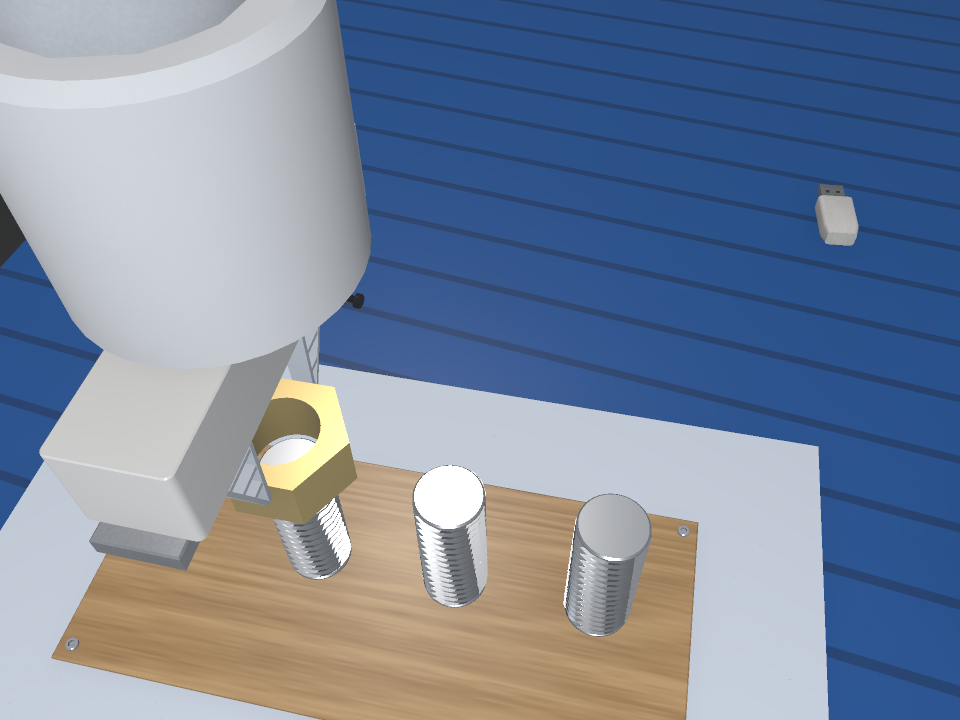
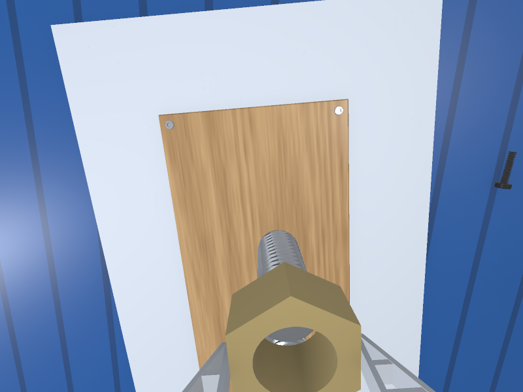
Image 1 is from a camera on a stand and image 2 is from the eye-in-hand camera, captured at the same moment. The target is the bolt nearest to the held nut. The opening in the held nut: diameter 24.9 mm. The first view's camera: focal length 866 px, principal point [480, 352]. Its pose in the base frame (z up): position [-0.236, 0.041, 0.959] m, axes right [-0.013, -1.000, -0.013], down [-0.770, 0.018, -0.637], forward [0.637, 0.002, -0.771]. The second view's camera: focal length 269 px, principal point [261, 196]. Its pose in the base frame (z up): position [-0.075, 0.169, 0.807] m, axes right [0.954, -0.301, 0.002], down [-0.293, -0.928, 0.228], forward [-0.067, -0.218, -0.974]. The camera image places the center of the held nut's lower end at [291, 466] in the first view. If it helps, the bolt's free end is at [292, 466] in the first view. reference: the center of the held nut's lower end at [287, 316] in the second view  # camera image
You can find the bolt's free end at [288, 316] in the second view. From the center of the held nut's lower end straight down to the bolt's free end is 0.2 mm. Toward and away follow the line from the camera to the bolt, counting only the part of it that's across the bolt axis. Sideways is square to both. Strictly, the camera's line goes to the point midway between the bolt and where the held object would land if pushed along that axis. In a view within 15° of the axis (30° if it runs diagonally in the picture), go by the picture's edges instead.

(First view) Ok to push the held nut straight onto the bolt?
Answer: Yes. It's lined up and straight, so guide it straight on.
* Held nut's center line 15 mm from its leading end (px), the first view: [283, 440]
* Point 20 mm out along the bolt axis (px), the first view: [280, 431]
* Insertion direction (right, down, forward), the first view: [0.01, 0.64, 0.77]
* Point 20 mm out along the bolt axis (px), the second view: [294, 361]
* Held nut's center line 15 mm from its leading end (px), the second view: [292, 348]
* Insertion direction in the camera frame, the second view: [0.00, -0.23, 0.97]
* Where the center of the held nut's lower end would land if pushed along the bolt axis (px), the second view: [287, 316]
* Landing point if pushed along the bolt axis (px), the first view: [291, 466]
